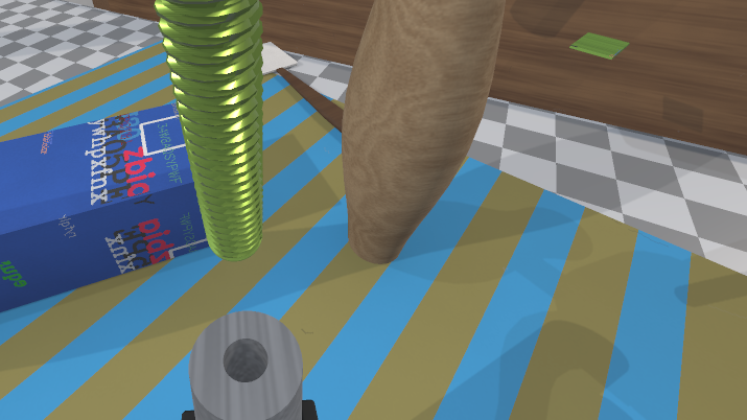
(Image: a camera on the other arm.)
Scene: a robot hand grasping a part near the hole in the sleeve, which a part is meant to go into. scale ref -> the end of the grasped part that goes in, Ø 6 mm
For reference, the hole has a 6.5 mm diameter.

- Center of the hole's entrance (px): (245, 359)
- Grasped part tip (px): (235, 235)
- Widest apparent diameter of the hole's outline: 45 px
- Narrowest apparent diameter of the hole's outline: 44 px
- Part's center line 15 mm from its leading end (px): (224, 142)
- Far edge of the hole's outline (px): (244, 338)
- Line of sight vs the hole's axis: 35°
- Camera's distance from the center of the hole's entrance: 6.3 cm
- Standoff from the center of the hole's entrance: 25.6 mm
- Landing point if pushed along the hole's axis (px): (245, 393)
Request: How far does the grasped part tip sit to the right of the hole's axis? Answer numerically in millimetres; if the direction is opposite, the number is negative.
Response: -0.3
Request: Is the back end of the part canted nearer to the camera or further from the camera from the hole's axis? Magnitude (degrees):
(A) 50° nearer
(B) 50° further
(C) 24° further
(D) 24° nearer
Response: D
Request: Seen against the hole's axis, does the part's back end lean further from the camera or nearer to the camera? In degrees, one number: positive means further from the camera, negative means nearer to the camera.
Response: -24
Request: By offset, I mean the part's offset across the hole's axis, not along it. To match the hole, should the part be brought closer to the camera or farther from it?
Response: Farther
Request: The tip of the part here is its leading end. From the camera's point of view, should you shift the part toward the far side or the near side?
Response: The far side
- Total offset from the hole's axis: 4.6 mm
